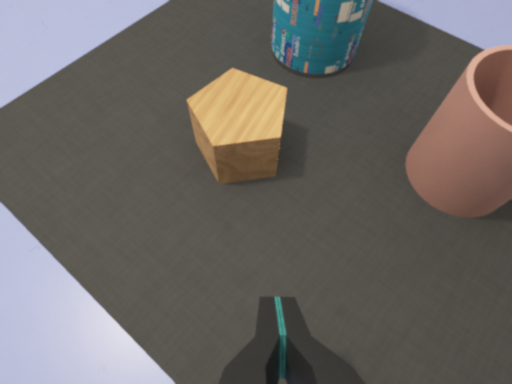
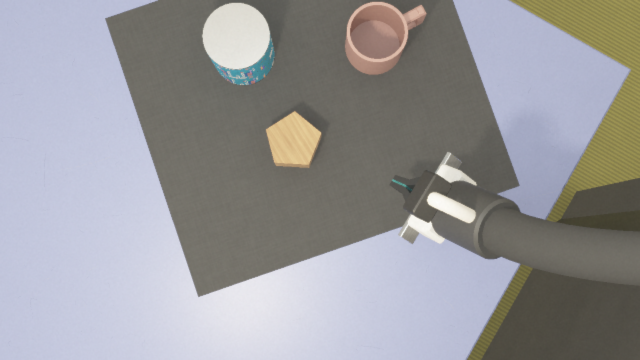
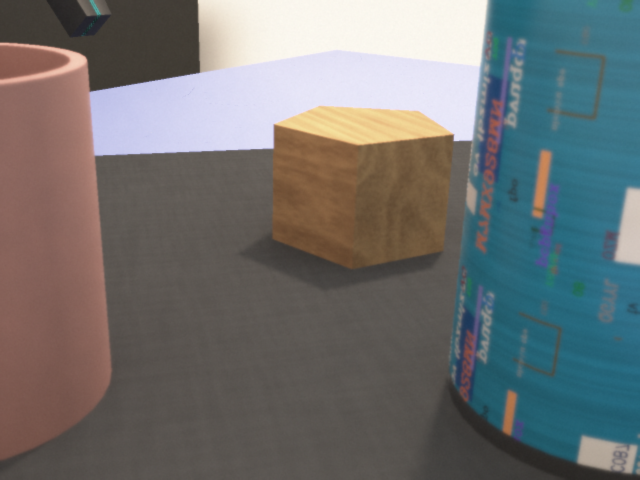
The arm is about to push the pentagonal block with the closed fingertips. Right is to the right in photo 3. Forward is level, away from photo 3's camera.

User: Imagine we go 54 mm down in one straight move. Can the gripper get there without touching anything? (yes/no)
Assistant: yes
